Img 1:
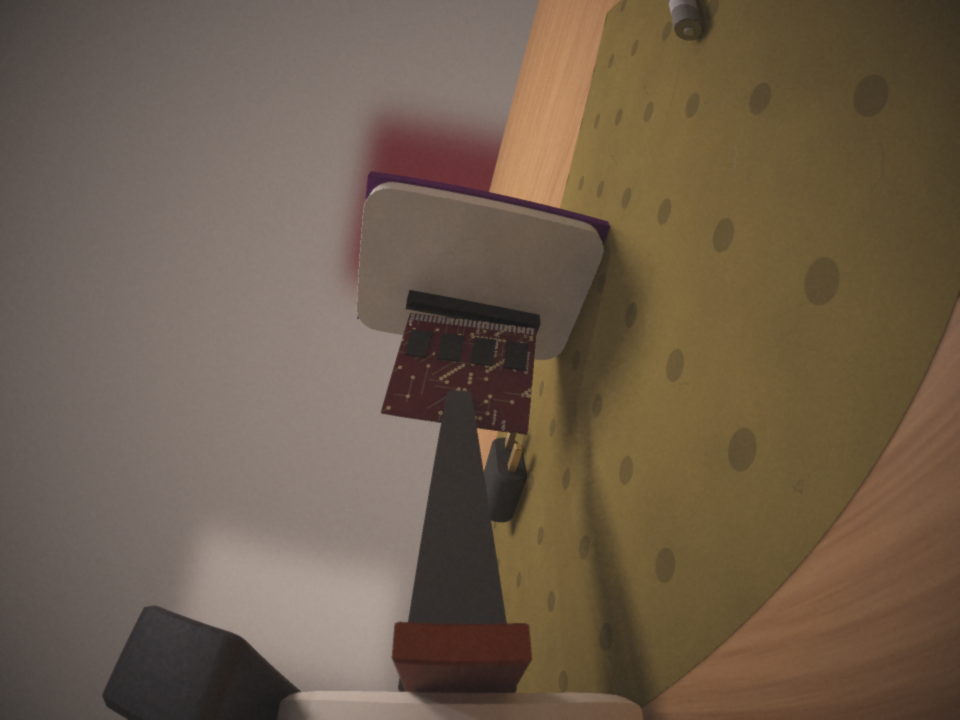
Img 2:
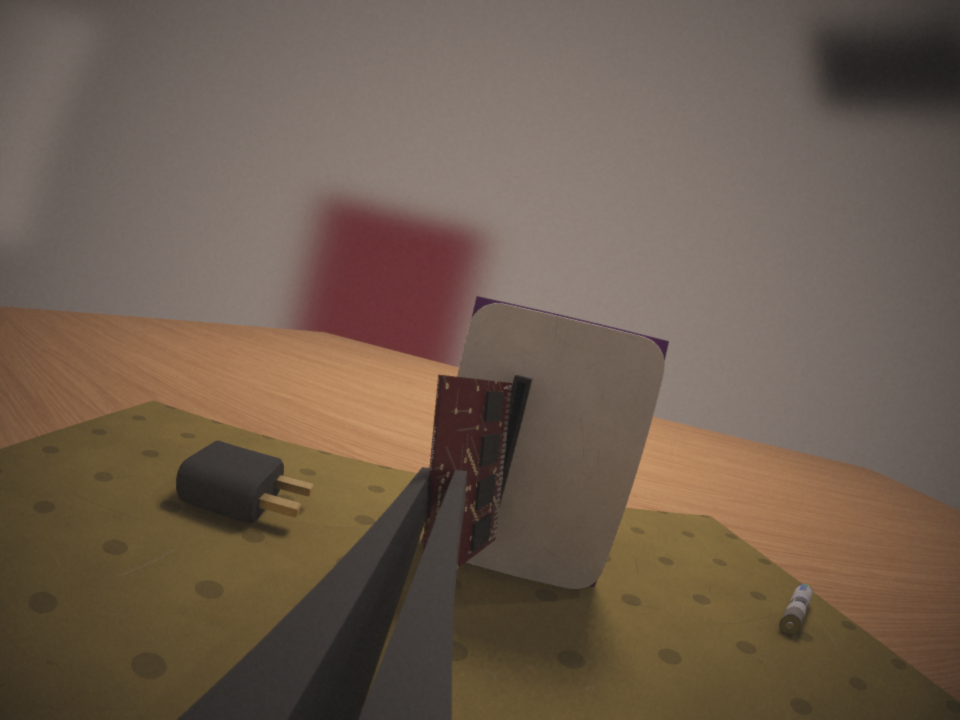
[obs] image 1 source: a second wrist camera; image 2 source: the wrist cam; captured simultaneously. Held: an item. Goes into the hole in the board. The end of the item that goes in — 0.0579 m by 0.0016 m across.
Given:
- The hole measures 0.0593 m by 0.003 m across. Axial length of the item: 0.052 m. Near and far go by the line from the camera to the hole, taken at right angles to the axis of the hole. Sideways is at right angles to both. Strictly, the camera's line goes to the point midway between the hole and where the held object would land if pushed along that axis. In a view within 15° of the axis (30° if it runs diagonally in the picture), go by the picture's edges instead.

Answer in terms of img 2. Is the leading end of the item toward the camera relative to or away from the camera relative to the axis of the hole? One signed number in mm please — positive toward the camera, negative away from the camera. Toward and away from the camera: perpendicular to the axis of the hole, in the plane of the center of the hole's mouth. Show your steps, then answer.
Img 2: leading end at (502, 463), hole at (502, 460)
Img 1: leading end at (472, 321), hole at (473, 316)
Let g be the gap along the axis, d the offset away from img 2's camera, and s the offset to the right in img 2
s ≈ 0.2 mm
In img 2 it looks 1.0 mm out along the axis: 0.28 g + 0.96 d = 1.0
In img 1 it looks 2.4 mm out along the axis: 0.59 g + 0.26 d - 0.77 s = 2.4
Solving: g = 4.4 mm, d = -0.3 mm
=> 0.3
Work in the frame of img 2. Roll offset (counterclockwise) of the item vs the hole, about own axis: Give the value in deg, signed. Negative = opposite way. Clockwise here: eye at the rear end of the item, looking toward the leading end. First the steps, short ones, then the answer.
Across its leading end, its midline runs from (493, 536) to (509, 385)
Matched to the hole, that would run from (482, 533) to (521, 387)
So it's rolled about 9° counterclockwise
=> 9
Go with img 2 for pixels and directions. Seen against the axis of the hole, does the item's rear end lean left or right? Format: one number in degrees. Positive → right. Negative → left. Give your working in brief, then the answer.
Leading end at (502, 463)
50 mm back along its center line: (433, 488)
If it were straight, that would be at (477, 514)
The difference has a component of 51.3 px left
At about 3.99 px/mm, that's 51.3 / 3.99 = 12.9 mm
Its rear end leans asin(12.9 / 50) = 15° that way, so its leading end points right
=> -15
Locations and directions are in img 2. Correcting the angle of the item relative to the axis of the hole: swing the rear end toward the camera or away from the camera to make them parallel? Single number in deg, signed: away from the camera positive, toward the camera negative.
1
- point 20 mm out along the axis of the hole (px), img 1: (471, 343)
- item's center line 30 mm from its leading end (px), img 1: (462, 376)
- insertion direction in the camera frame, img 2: [0.18, -0.02, 0.98]
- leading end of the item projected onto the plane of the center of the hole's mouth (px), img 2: (503, 460)
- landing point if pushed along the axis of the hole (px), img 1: (473, 315)
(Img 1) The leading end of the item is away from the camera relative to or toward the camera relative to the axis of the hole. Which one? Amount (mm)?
toward, 0.3 mm
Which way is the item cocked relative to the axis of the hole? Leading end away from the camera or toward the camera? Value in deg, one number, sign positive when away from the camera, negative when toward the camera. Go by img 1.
-14
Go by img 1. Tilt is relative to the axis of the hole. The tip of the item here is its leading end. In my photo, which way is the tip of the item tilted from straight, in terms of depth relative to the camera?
Toward the camera
